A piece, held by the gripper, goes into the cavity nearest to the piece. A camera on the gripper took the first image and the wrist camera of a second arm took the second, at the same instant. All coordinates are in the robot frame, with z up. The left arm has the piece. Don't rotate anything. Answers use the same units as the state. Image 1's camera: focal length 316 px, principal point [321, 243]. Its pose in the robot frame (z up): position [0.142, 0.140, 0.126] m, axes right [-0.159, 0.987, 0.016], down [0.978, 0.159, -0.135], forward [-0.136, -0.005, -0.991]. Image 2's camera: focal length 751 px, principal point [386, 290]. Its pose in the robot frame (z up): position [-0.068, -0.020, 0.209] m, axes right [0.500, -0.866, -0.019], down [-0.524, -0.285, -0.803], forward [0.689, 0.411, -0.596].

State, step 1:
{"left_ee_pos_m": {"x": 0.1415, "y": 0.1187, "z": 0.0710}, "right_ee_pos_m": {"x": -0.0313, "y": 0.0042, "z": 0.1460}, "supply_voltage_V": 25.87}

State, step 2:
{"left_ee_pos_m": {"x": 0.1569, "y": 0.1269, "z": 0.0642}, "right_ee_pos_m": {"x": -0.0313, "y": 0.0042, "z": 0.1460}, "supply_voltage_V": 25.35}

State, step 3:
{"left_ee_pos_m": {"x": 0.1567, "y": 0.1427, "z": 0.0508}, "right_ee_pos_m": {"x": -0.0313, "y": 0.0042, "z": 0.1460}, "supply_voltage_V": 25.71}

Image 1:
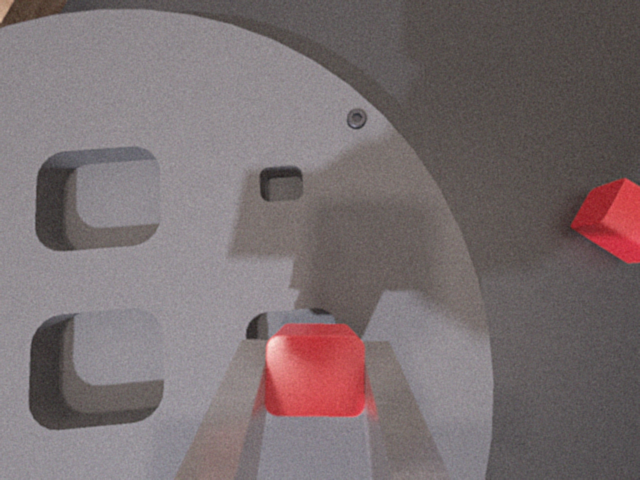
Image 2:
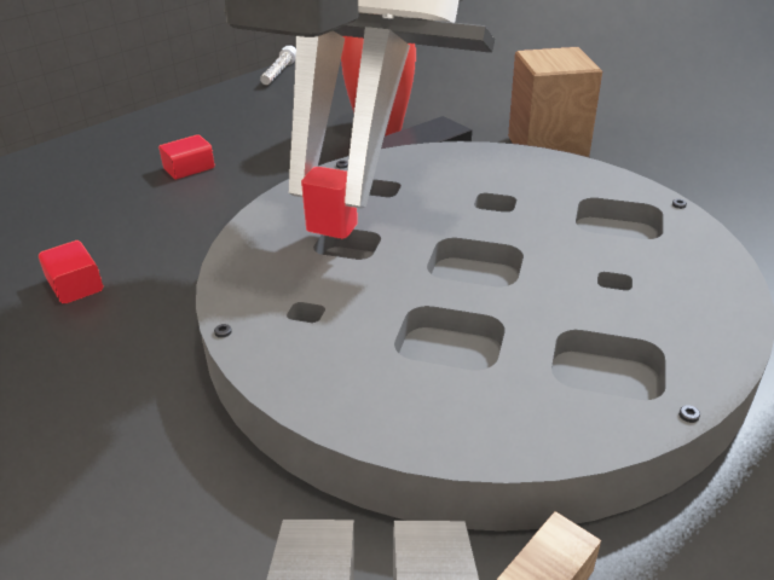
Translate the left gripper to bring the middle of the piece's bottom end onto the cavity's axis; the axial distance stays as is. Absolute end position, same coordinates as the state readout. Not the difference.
{"x": 0.1585, "y": 0.1363, "z": 0.0508}
